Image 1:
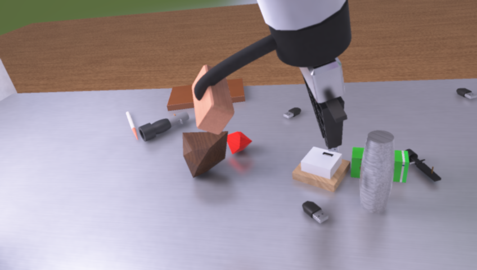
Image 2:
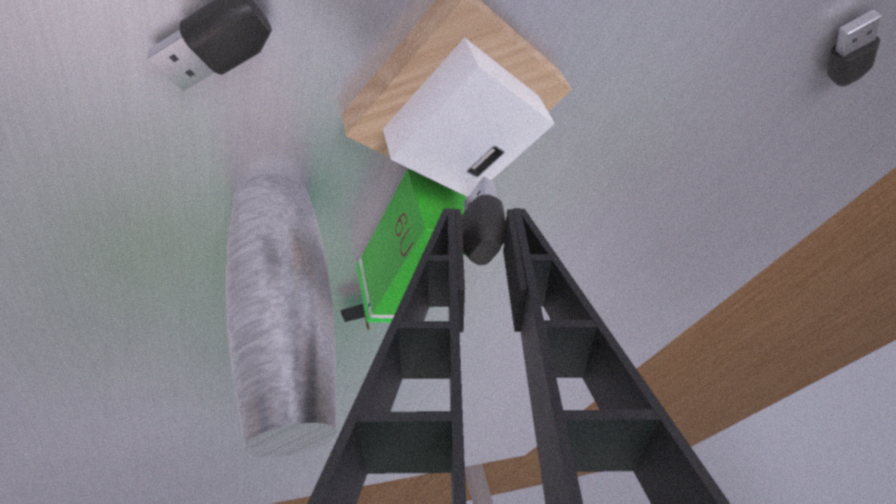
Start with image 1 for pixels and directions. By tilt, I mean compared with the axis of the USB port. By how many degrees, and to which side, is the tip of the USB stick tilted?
8° to the right

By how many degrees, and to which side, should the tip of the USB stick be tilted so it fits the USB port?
8° to the left

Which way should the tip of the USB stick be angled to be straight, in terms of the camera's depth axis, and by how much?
Toward the camera, 18°

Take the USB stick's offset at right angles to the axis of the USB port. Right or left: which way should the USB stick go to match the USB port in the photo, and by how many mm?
Left, 6.7 mm

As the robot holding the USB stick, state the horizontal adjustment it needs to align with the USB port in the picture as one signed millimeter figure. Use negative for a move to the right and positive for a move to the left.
+6.7 mm

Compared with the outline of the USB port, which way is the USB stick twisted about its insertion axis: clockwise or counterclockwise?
It's twisted counterclockwise.

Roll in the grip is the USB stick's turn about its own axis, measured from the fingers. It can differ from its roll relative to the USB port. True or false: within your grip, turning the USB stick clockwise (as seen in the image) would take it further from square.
True

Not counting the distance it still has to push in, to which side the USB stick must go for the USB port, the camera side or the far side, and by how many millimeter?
To the far side, 1.9 mm.

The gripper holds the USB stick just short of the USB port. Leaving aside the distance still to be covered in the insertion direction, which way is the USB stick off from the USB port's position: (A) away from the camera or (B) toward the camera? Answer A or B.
B
